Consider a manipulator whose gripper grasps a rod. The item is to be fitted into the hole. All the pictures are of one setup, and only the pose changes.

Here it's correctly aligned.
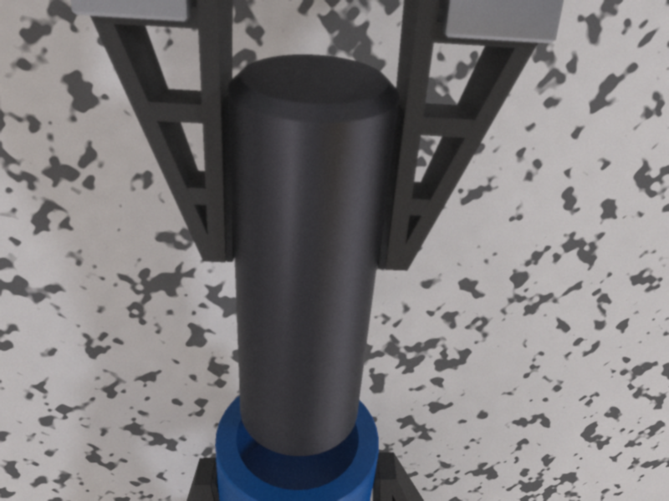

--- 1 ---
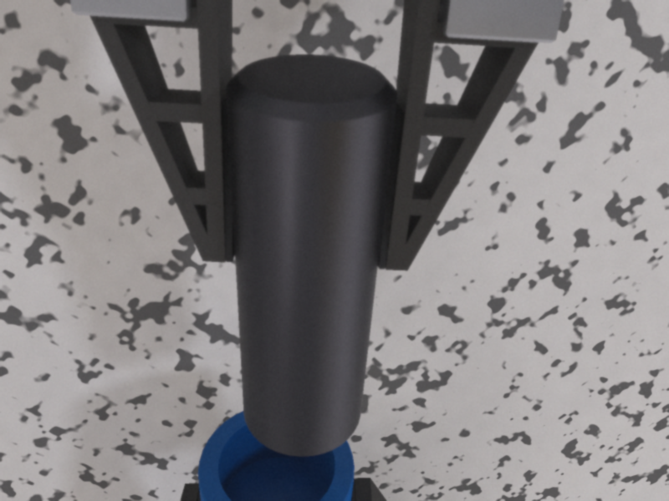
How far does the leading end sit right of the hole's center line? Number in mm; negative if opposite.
5.9
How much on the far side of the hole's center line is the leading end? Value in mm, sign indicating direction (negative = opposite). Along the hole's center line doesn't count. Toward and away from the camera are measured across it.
-0.8
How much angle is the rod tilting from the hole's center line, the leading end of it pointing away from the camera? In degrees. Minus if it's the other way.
0
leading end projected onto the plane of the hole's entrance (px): (299,466)

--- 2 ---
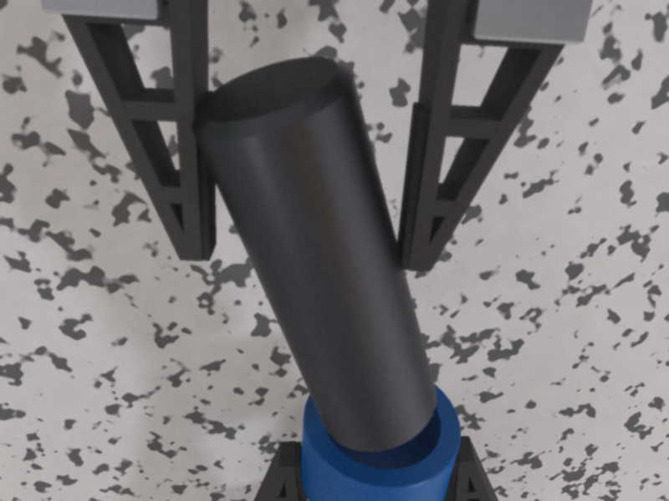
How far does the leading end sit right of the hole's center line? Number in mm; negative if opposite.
-1.1
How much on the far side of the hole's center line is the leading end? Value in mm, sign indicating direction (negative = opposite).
-5.9
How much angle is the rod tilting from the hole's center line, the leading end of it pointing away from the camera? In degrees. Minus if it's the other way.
5
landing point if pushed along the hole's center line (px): (374,435)
